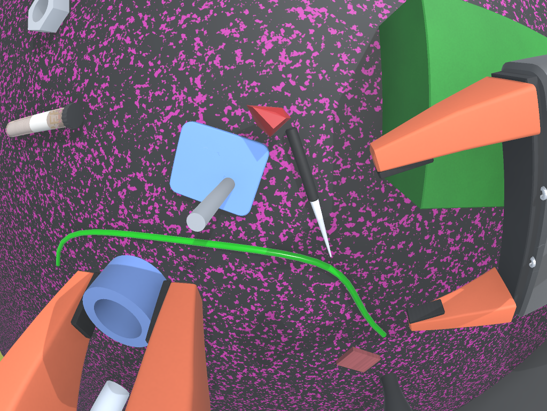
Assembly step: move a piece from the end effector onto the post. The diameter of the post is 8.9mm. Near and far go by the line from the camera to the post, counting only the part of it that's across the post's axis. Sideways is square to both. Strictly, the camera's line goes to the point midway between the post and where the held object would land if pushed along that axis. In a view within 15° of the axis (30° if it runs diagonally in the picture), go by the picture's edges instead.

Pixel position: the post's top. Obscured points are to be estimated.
(195, 222)
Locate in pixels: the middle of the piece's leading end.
(138, 285)
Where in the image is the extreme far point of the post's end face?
(190, 228)
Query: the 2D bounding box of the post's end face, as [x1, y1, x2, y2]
[186, 213, 205, 231]
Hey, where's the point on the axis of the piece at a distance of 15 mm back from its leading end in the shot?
(117, 319)
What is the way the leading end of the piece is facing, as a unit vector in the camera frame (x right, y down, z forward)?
[0.00, -0.38, 0.93]
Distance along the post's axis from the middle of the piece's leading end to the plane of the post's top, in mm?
44.9 mm
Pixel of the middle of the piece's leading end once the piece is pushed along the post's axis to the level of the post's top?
(189, 224)
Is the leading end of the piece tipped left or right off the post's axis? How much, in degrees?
left, 4 degrees
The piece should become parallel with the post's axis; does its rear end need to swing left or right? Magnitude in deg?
left, 4 degrees
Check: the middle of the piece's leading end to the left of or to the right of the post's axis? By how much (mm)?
left, 1.7 mm
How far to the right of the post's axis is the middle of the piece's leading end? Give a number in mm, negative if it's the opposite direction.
-1.7
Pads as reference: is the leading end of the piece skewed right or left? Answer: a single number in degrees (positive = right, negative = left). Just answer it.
0
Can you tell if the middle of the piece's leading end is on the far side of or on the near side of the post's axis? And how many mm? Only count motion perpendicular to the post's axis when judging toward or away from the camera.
far side, 3.0 mm
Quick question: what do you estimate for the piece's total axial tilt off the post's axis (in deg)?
5 degrees
